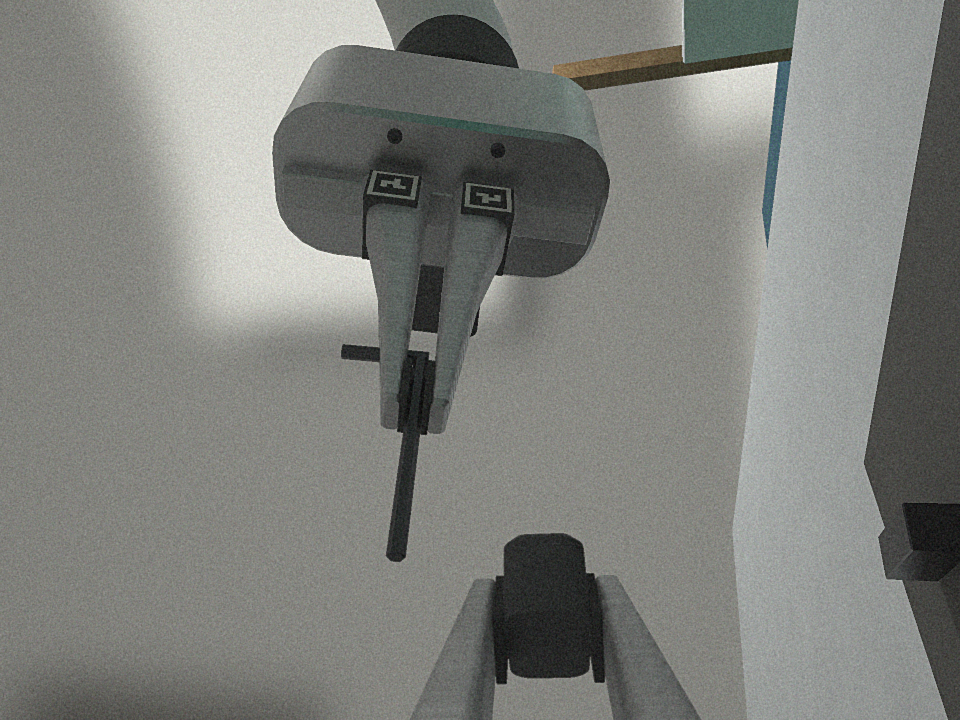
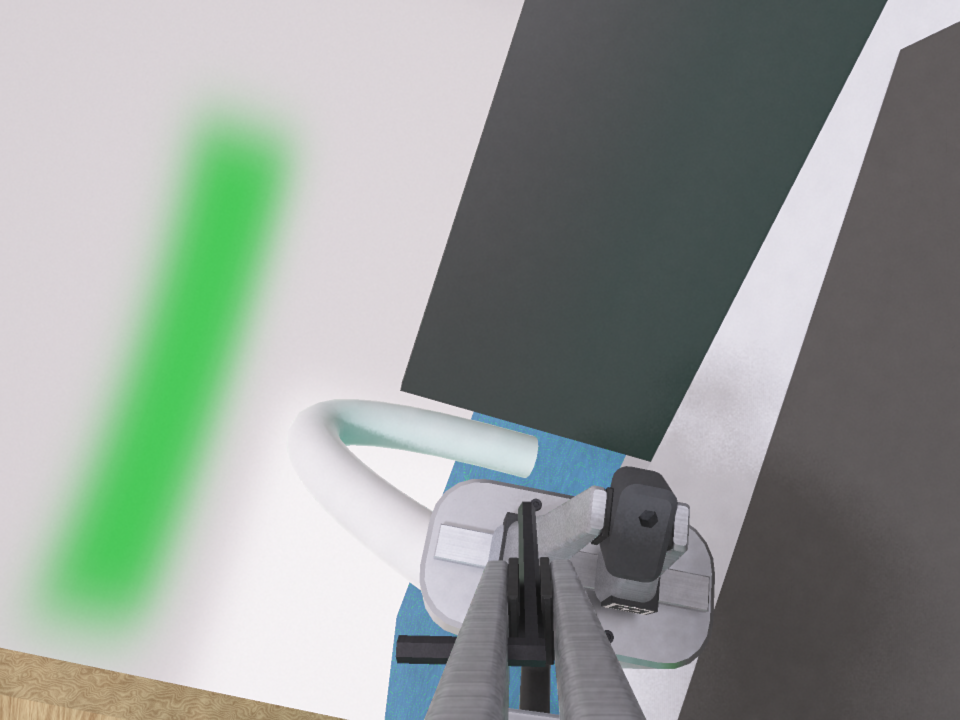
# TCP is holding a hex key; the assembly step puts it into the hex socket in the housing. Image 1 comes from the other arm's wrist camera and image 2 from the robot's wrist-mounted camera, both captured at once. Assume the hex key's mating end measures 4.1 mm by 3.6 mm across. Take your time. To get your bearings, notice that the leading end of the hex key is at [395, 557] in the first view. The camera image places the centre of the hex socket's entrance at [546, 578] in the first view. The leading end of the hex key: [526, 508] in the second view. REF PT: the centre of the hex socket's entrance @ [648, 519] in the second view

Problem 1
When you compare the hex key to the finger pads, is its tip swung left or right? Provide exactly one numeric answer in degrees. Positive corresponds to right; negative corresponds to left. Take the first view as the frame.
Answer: 0

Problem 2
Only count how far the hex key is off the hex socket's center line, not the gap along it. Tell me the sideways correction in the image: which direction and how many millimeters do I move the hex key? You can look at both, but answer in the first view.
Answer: Right, 30.3 mm

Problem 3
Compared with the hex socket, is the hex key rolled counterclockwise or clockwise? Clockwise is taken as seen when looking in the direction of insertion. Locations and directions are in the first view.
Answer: counterclockwise

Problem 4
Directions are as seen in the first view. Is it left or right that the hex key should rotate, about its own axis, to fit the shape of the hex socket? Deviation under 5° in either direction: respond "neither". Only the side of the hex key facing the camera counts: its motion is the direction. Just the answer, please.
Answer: left

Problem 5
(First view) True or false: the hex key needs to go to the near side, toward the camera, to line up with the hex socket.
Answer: True
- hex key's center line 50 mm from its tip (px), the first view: [417, 384]
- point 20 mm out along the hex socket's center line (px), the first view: [542, 494]
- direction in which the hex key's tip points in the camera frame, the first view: [-0.02, 0.68, -0.74]
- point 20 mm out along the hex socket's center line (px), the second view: [665, 554]
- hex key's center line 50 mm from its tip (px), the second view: [530, 618]
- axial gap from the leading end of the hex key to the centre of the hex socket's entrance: 4.6 mm
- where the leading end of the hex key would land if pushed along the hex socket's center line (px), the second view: [526, 501]
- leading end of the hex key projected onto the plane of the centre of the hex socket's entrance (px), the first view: [392, 578]

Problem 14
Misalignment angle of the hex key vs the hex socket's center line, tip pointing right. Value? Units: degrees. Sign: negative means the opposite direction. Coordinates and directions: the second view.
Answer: 0

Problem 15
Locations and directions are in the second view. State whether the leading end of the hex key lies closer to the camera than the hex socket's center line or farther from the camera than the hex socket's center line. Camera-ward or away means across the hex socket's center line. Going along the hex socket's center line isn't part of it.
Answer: closer

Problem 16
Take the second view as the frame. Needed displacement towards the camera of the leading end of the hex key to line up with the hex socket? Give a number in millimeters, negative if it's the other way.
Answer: -12.0
